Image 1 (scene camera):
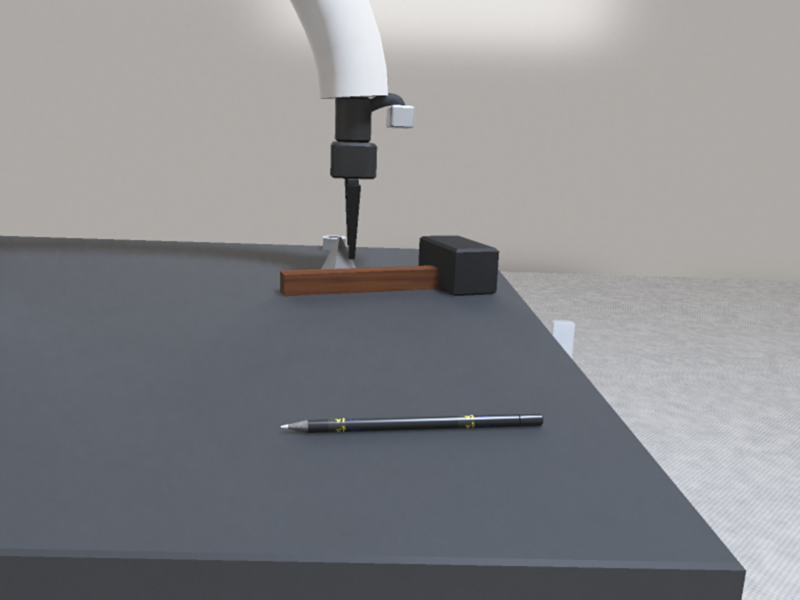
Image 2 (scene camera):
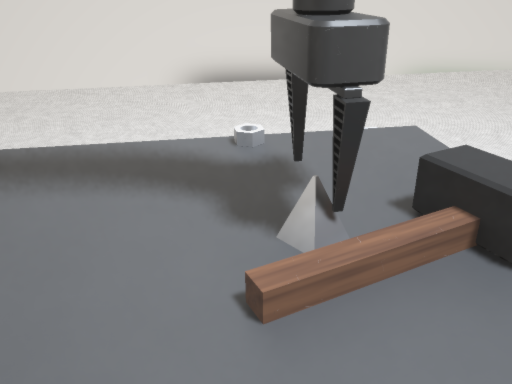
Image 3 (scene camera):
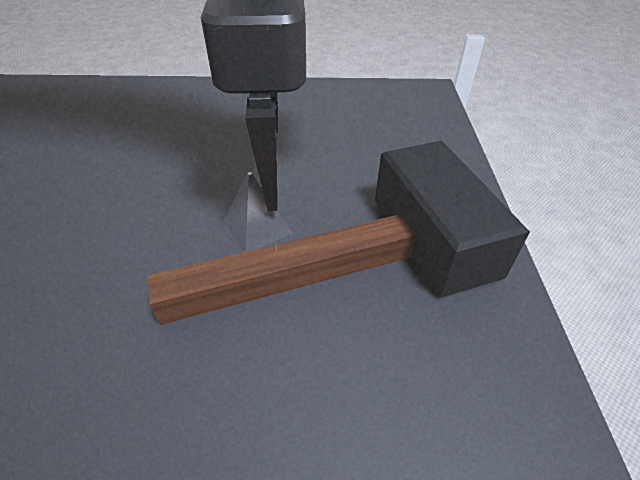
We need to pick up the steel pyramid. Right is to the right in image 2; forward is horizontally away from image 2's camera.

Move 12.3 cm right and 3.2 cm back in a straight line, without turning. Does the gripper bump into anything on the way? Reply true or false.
true
